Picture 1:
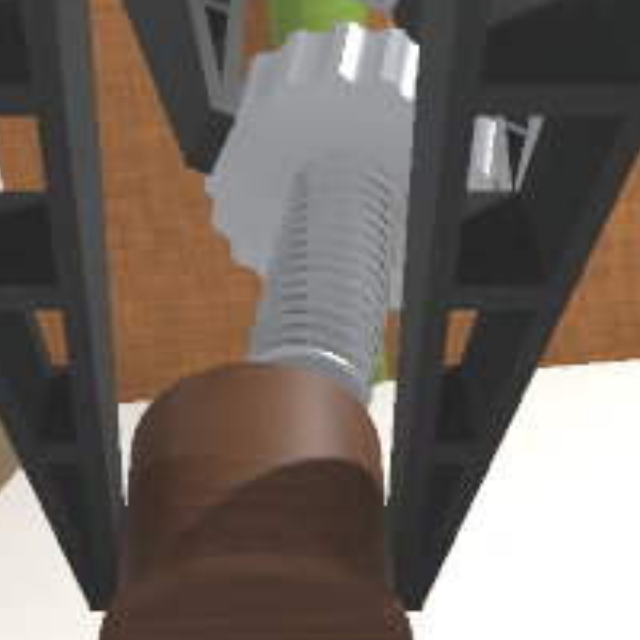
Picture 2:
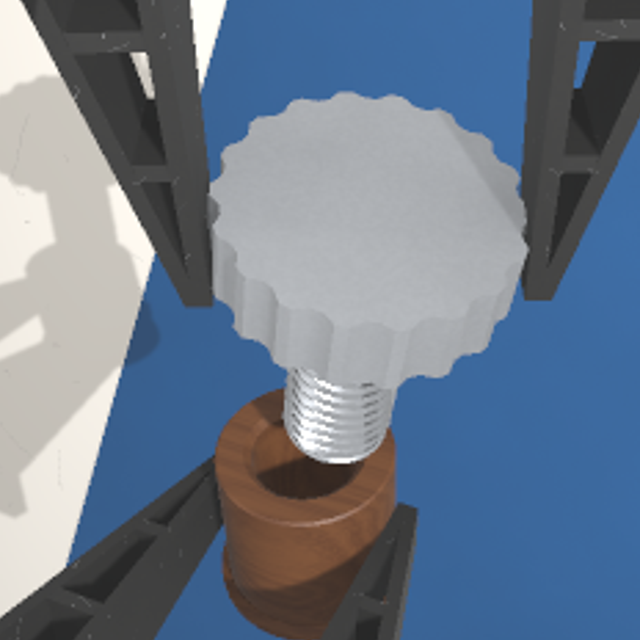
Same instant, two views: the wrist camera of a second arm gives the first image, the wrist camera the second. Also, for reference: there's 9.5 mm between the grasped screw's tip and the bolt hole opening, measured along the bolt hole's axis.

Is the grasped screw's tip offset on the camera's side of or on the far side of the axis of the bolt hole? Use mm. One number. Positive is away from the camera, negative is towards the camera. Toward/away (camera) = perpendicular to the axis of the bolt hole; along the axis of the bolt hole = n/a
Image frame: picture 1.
-0.1
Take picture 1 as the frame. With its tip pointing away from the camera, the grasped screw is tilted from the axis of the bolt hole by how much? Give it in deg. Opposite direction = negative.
5
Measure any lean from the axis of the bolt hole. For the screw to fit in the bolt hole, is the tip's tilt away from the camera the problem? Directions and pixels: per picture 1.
Yes
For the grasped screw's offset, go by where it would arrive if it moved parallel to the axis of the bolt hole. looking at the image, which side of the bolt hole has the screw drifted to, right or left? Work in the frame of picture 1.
right
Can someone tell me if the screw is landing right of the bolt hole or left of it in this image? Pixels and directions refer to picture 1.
It's landing right of it.
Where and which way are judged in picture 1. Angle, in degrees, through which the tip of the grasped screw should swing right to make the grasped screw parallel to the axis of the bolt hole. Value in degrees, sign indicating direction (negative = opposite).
10
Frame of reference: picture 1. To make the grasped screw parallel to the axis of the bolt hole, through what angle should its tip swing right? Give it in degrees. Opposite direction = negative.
10
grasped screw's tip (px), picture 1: (304, 400)
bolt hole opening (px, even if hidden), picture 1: (255, 457)
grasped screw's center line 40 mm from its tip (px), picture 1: (349, 187)
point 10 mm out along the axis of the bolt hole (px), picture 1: (255, 399)
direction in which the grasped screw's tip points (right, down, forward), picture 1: [-0.17, 0.80, -0.57]
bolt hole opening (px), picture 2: (305, 449)
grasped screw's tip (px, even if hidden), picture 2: (335, 420)
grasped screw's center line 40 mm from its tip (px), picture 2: (364, 244)
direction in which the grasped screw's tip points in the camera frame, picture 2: [-0.10, 0.65, 0.75]
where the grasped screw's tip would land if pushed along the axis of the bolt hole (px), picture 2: (338, 461)
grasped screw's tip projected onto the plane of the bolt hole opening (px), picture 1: (306, 456)
